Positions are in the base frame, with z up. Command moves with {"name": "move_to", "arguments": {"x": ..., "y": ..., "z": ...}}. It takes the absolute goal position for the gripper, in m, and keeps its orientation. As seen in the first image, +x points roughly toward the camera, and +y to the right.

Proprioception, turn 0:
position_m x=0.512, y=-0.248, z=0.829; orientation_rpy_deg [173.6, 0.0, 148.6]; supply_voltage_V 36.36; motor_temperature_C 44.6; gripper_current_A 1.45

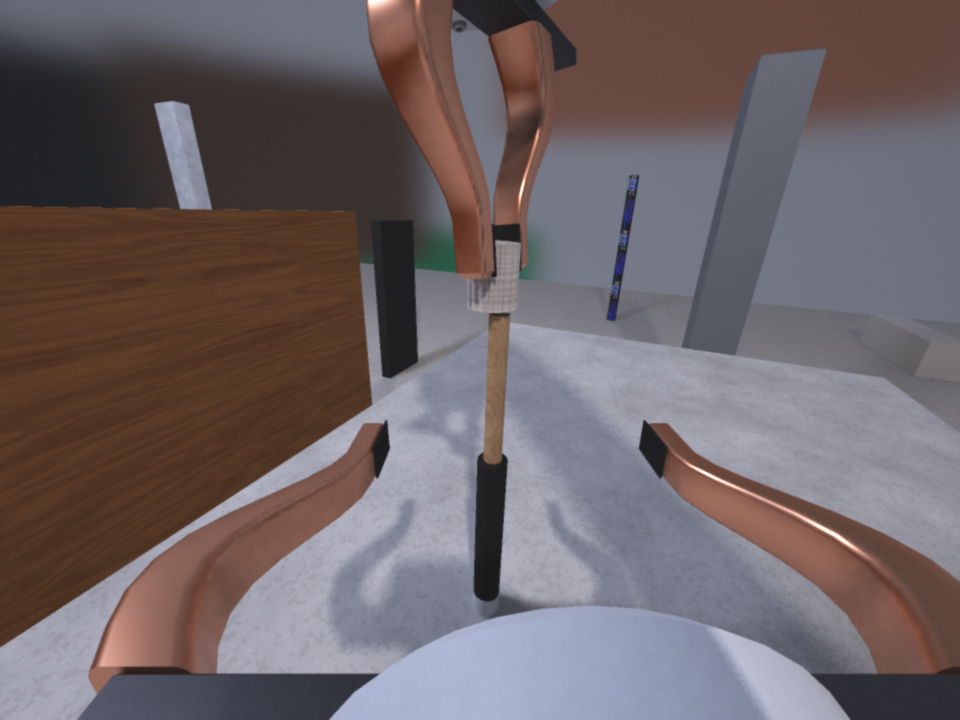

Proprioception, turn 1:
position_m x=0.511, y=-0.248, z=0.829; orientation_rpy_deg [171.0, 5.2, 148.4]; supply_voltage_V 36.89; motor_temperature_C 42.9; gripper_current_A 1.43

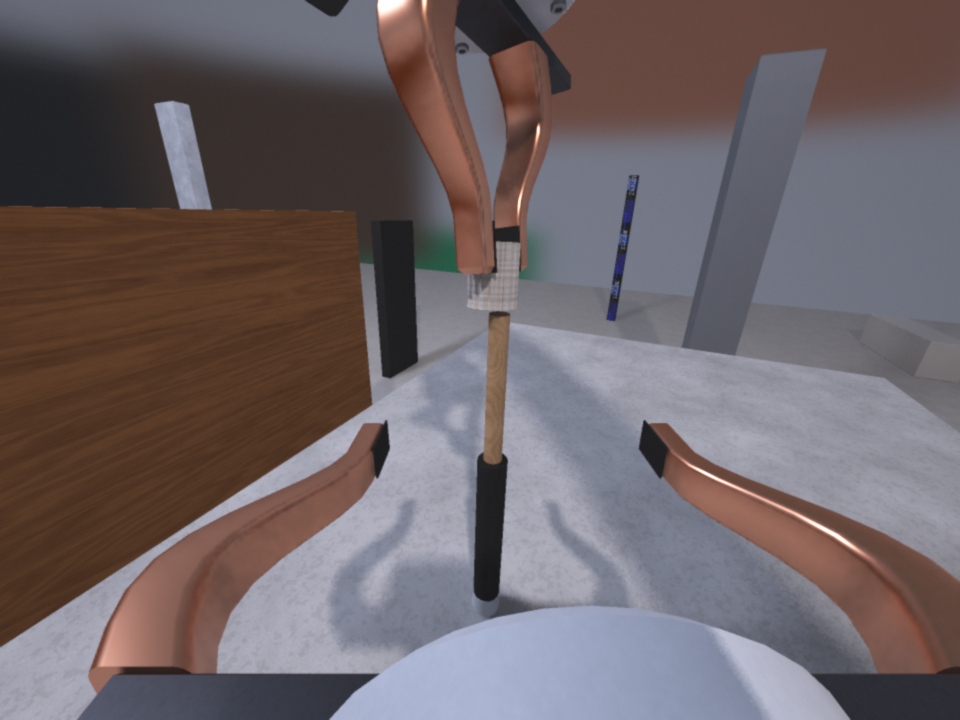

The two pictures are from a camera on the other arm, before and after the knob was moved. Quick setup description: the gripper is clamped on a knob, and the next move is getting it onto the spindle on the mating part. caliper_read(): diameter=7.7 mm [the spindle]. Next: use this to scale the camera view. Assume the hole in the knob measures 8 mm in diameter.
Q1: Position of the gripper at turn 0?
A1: x=0.512, y=-0.248, z=0.829
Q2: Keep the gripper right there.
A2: {"name": "move_to", "arguments": {"x": 0.511, "y": -0.248, "z": 0.829}}
